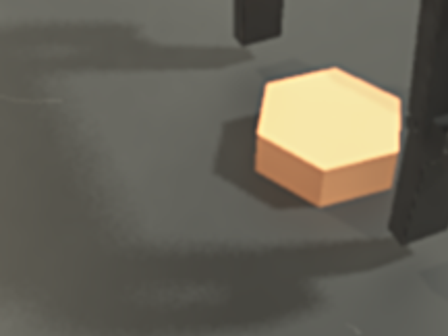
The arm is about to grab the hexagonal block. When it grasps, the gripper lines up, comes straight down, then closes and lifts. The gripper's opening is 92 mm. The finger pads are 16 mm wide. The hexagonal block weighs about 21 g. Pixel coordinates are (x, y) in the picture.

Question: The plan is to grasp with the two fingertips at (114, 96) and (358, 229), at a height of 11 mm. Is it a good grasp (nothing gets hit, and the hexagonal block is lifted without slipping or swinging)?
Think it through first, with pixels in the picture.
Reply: Way in: clear.
Between the pads: nothing. They close 2 mm to the side of it.
Answer: No.
